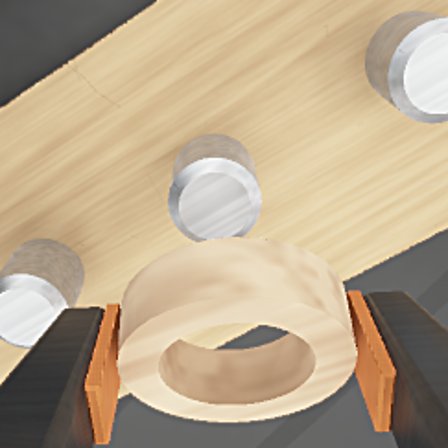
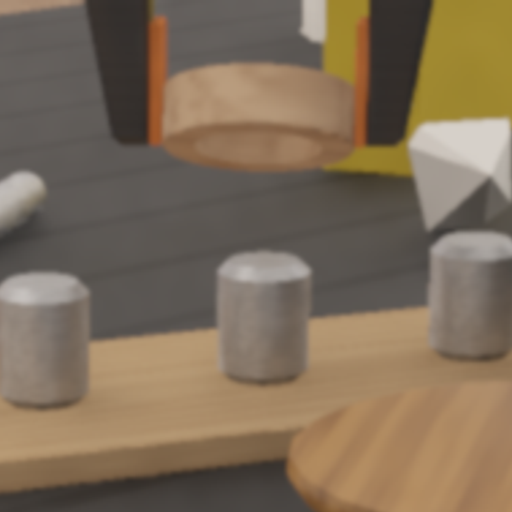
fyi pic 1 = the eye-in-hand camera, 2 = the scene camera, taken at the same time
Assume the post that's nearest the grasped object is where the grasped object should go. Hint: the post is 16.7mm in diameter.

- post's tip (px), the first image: (214, 207)
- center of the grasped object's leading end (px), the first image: (233, 310)
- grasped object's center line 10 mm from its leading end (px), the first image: (236, 365)
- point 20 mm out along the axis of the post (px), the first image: (215, 253)
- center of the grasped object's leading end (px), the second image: (258, 148)
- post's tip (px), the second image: (264, 260)
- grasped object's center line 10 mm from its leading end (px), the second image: (260, 93)
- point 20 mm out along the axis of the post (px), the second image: (265, 148)
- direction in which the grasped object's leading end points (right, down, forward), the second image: [-0.04, 1.00, -0.05]
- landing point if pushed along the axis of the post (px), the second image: (257, 246)
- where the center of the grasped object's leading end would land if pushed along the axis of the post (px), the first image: (230, 262)
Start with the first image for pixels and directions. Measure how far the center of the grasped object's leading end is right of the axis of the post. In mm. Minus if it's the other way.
2
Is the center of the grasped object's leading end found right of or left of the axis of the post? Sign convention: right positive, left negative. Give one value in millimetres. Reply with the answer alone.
2
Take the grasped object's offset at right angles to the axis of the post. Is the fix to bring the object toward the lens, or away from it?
Toward the lens, 11 mm.
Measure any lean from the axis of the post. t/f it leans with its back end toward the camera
false
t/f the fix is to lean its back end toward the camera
true
